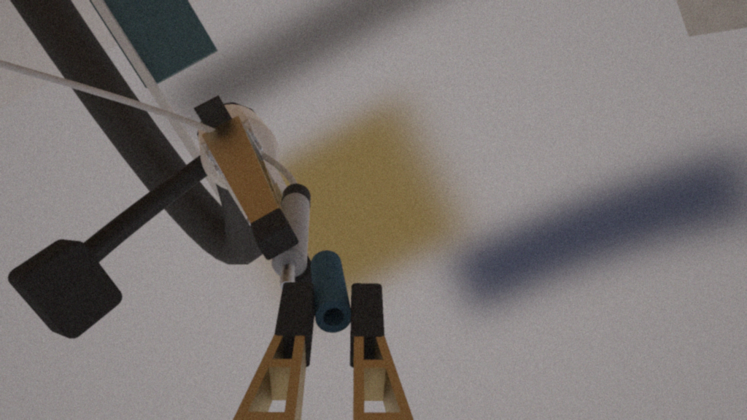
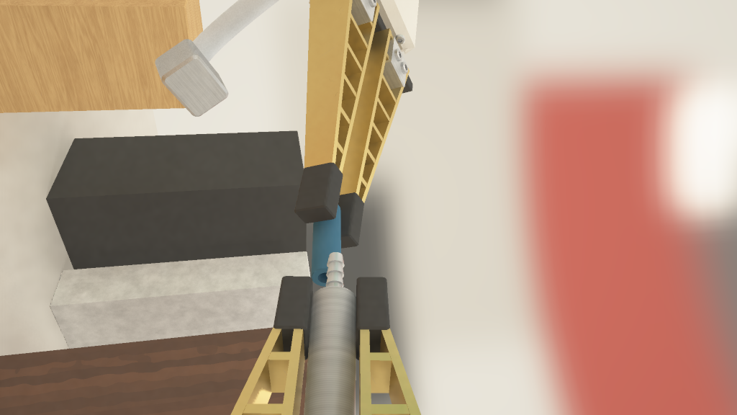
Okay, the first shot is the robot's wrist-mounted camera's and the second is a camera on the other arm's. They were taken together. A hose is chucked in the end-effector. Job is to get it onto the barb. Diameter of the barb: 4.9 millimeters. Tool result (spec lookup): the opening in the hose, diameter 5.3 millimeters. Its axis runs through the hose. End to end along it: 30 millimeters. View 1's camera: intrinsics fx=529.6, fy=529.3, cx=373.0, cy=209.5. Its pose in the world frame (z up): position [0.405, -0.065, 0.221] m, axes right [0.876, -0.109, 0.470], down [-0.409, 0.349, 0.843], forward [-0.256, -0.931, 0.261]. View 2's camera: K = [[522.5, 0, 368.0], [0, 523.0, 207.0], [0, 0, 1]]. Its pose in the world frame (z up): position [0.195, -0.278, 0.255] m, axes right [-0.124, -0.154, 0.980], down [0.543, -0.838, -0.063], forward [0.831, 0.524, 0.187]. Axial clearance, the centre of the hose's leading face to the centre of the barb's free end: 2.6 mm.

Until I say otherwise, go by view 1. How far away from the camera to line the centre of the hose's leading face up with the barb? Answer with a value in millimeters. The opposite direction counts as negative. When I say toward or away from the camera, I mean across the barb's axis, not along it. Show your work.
View 1: leading end at (326, 263), barb at (286, 286)
View 2: leading end at (326, 277), barb at (335, 256)
Let g be the gap along the axis, d the offset away from view 1's camera, and s the offset to the right in view 1
s ≈ 11.8 mm
In view 1 it looks -7.9 mm out along the axis: 0.55 g + 0.83 d - 0.05 s = -7.9
In view 2 it looks -6.9 mm out along the axis: 0.81 g + 0.3 d - 0.5 s = -6.9
Solving: g = 2.7 mm, d = -10.6 mm
Answer: 10.6
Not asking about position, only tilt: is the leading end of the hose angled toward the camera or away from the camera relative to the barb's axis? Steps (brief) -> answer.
Leading end at (326, 263)
30 mm back along its center line: (333, 316)
If it were straight, that would be at (326, 323)
The difference has a component of 6.8 px toward the camera
At about 3.21 px/mm, that's 6.8 / 3.21 = 2.1 mm
Its tail end leans asin(2.1 / 30) = 4° that way, so its leading end points away from the camera
Answer: Away
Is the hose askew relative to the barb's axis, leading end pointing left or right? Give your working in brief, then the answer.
Leading end at (326, 263)
30 mm back along its center line: (333, 316)
If it were straight, that would be at (326, 323)
The difference has a component of 6.4 px right
At about 3.92 px/mm, that's 6.4 / 3.92 = 1.6 mm
Its tail end leans asin(1.6 / 30) = 3° that way, so its leading end points left
Answer: Left
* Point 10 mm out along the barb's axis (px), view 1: (284, 304)
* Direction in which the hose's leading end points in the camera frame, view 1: [-0.15, -0.36, 0.92]
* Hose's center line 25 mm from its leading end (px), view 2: (327, 220)
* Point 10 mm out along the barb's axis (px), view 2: (337, 228)
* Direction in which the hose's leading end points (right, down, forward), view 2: [0.05, 0.70, -0.71]
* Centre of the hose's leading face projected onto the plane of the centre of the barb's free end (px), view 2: (325, 284)
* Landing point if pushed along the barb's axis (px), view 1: (325, 259)
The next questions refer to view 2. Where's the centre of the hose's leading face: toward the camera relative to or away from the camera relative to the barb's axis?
Away
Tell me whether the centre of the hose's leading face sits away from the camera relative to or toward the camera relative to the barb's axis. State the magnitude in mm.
Away, 15.5 mm
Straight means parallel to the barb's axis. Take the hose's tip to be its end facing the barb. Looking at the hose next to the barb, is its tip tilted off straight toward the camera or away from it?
Its tip is tilted off toward the camera.
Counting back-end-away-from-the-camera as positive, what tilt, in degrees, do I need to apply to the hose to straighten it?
-5 degrees
